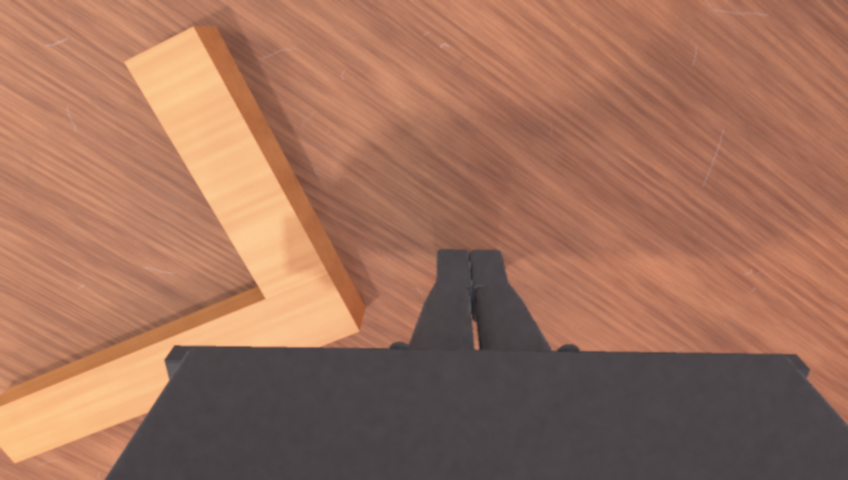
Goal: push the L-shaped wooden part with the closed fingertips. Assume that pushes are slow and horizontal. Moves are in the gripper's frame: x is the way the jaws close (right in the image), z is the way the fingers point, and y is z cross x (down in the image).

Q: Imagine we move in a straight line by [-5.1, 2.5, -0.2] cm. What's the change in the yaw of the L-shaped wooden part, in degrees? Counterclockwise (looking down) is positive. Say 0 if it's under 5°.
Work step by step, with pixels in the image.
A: The push goes from [468, 266] to [306, 336].
In the image, it goes mostly left.
The center of mass is at [193, 298].
The push's line passes below the center of mass.
Pushing left, below the center of mass, turns it clockwise.
Answer: -16
